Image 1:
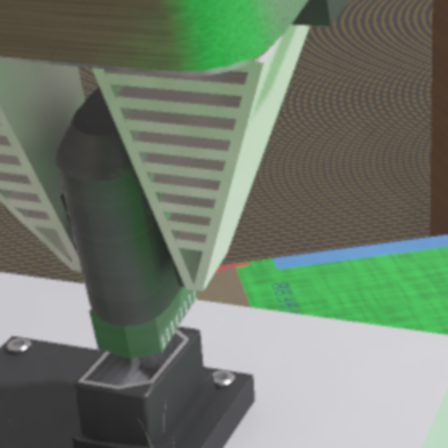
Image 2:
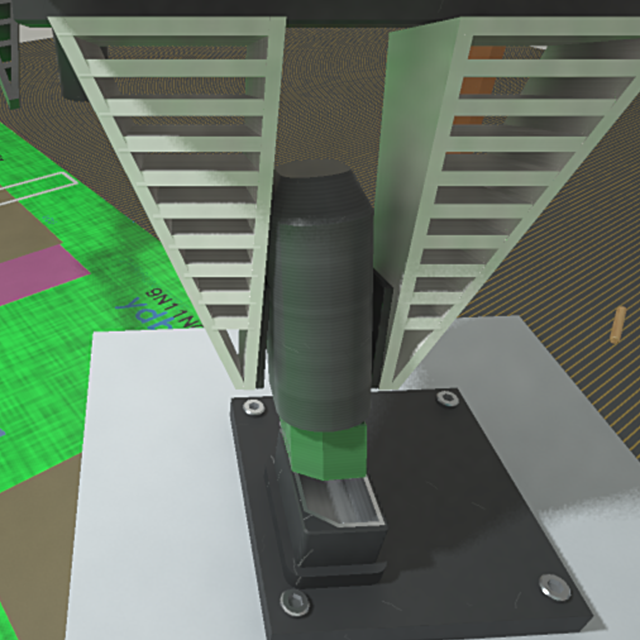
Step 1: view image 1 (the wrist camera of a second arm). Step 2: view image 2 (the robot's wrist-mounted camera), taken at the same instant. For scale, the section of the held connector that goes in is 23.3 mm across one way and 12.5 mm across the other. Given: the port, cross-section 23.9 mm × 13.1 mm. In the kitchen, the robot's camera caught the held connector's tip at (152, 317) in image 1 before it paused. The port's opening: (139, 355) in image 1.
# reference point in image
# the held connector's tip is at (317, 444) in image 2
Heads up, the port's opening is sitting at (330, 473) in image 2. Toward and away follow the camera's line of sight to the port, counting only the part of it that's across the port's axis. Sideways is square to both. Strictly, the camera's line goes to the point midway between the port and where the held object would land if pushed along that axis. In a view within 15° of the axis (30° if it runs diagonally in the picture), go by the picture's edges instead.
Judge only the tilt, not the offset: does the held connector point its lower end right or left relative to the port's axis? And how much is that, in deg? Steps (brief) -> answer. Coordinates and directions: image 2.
Lower end at (317, 444)
50 mm back along its center line: (311, 186)
If it were straight, that would be at (366, 212)
The difference has a component of 64.3 px left
At about 6.69 px/mm, that's 64.3 / 6.69 = 9.6 mm
Its upper end leans asin(9.6 / 50) = 11° that way, so its lower end points right
Answer: 11 degrees right
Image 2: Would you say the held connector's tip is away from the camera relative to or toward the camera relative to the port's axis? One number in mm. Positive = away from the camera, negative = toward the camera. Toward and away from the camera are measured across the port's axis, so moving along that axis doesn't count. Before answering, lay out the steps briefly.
Image 2: lower end at (317, 444), port at (330, 473)
Image 1: lower end at (152, 317), port at (139, 355)
Let g be the gap along the axis, d the offset away from image 2's camera, and s the offset to the right in image 2
s ≈ -3.6 mm
In image 2 it looks 4.8 mm out along the axis: 0.64 g + 0.76 d + 0.02 s = 4.8
In image 1 it looks 7.2 mm out along the axis: 0.86 g - 0.31 d + 0.41 s = 7.2
Solving: g = 9.5 mm, d = -1.6 mm
Answer: -1.6
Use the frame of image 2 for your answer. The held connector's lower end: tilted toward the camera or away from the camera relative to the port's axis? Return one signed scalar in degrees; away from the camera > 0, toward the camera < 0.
-12
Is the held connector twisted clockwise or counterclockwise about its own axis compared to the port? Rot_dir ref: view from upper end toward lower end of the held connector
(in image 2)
Clockwise
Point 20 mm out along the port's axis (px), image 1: (129, 269)
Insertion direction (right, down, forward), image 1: [0.04, 0.90, 0.44]
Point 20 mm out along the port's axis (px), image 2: (346, 405)
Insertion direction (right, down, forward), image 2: [0.01, 0.77, 0.63]
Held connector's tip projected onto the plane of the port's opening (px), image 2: (311, 474)
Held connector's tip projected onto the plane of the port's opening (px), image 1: (157, 357)
